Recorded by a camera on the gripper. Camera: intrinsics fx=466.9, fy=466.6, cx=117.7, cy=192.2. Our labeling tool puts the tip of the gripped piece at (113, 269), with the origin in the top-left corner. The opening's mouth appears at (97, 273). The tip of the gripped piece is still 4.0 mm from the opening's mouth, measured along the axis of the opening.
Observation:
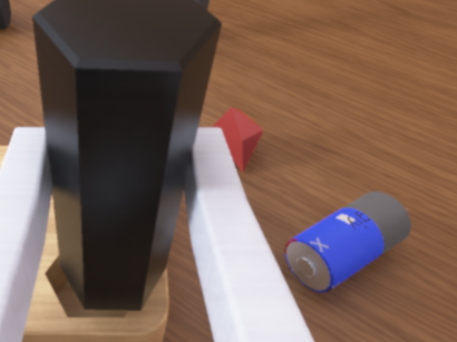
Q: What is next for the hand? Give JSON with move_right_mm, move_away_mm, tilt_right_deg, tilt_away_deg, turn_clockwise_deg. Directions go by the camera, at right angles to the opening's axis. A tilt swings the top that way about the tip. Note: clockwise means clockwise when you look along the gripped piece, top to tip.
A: {"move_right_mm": -6.0, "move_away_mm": 0.6, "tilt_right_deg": -2, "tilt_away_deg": -1, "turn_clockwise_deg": 0}
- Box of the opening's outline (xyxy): [47, 235, 147, 317]
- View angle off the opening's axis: 29°
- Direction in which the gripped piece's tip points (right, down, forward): [-0.04, 0.63, 0.77]
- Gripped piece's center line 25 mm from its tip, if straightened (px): (112, 232)
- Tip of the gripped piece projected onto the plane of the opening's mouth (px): (113, 274)
